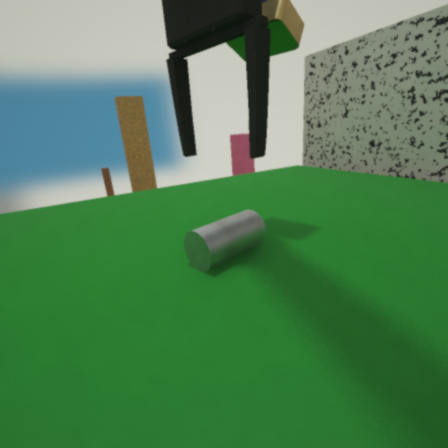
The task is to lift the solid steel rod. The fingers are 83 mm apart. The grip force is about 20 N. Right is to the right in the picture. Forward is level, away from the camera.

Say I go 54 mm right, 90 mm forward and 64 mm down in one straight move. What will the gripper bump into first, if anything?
Nothing
